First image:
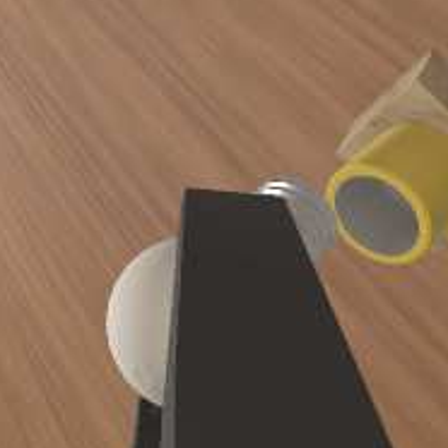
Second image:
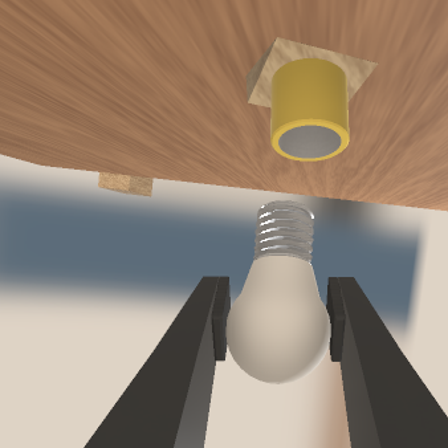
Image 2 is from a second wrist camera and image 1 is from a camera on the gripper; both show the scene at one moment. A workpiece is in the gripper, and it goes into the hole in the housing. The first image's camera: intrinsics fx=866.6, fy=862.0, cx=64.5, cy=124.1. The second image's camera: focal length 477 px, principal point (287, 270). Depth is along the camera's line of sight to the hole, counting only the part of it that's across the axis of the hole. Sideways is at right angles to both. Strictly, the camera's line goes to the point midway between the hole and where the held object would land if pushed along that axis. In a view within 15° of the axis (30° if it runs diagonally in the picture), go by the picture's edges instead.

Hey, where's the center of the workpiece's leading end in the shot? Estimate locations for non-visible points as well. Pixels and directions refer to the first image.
(297, 214)
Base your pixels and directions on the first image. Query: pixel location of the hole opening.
(375, 216)
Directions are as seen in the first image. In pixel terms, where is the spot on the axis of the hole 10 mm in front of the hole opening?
(341, 246)
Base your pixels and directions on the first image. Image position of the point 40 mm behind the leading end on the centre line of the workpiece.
(144, 376)
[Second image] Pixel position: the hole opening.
(309, 142)
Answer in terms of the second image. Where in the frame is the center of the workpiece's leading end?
(285, 213)
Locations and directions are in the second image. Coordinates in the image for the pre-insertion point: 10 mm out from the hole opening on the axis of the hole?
(310, 181)
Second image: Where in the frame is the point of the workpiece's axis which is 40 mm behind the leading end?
(275, 382)
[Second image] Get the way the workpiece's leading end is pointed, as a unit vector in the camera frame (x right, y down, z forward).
[0.05, -0.93, 0.37]
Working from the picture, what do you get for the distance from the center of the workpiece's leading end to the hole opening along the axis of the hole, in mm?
15.3 mm
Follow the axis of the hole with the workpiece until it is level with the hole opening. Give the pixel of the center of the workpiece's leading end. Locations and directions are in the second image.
(285, 156)
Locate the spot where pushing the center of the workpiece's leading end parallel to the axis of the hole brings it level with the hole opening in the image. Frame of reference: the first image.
(351, 169)
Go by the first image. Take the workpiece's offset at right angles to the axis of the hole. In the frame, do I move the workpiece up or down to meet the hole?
down
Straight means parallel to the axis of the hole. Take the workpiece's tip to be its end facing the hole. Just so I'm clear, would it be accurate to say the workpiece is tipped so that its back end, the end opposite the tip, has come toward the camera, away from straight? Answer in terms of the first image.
Yes
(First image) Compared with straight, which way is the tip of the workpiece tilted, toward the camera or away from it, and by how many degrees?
Away from the camera, 5°
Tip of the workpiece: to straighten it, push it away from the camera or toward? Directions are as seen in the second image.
Toward
